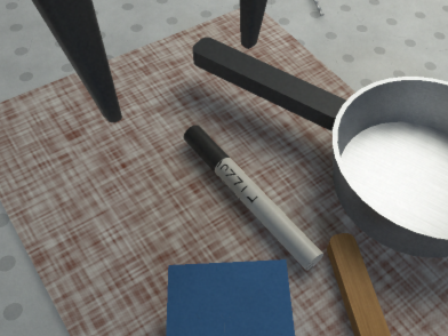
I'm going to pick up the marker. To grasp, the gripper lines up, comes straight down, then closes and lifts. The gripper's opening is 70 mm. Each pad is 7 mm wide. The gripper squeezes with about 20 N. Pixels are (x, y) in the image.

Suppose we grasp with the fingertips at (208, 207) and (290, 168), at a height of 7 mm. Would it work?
Yes.
